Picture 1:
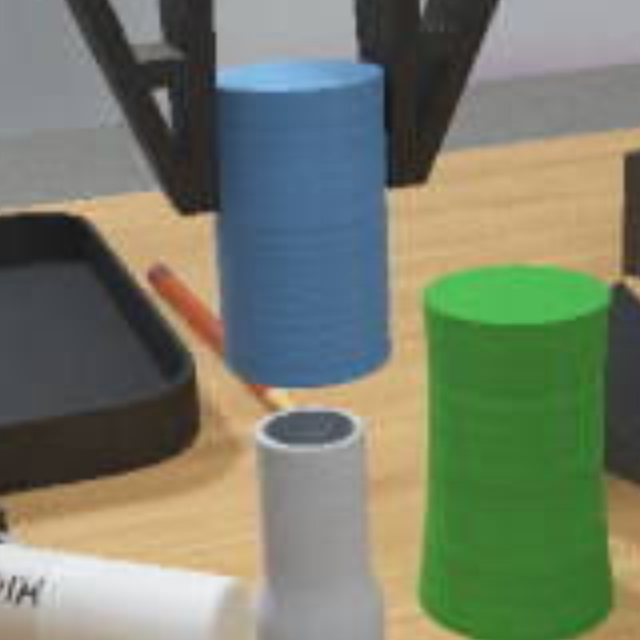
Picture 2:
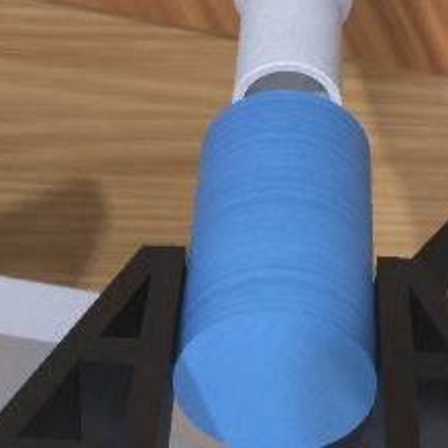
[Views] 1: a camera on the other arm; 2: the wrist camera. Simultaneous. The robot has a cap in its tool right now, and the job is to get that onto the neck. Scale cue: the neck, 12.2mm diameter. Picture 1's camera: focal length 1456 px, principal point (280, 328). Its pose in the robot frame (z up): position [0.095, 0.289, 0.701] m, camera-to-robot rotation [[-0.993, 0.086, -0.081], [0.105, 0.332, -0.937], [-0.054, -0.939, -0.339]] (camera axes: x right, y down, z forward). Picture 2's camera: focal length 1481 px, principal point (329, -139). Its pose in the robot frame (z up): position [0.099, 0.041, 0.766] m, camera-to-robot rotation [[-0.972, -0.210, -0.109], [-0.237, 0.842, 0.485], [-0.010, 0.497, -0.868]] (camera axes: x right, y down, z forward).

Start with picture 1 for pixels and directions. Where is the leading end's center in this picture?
(307, 358)
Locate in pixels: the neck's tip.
(309, 427)
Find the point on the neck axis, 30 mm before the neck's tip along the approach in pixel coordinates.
(295, 158)
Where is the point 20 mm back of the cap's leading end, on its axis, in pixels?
(298, 176)
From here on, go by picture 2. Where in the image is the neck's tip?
(287, 106)
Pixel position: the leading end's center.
(286, 155)
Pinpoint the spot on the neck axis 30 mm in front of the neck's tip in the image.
(275, 313)
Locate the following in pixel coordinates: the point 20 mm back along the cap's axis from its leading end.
(279, 296)
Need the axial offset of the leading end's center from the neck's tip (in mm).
8.1
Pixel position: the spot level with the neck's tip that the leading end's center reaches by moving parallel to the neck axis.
(288, 106)
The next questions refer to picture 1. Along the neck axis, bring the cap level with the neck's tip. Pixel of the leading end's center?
(310, 427)
